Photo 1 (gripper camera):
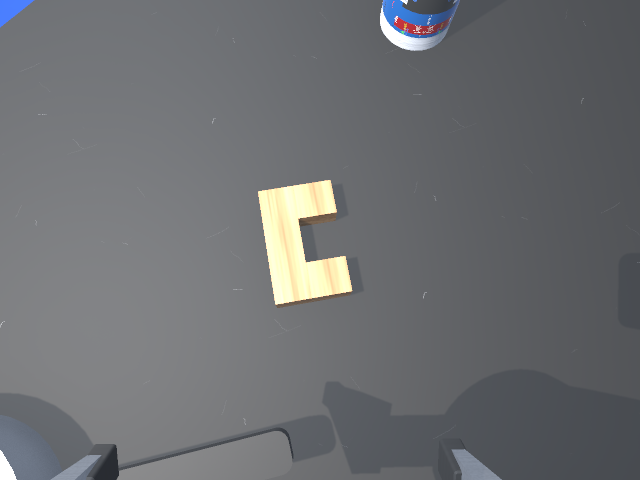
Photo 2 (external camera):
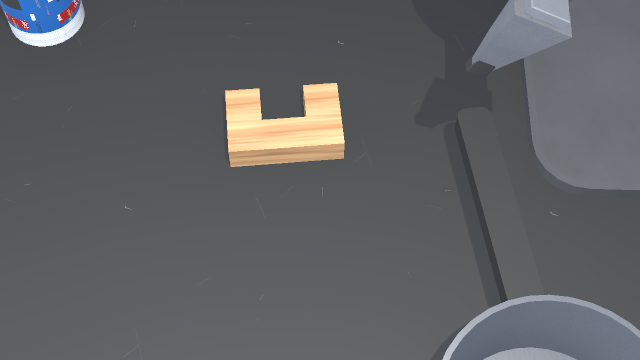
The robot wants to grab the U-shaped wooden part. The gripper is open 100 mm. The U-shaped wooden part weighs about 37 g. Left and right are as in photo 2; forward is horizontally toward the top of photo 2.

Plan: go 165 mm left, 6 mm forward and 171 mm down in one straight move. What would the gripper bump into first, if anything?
The table
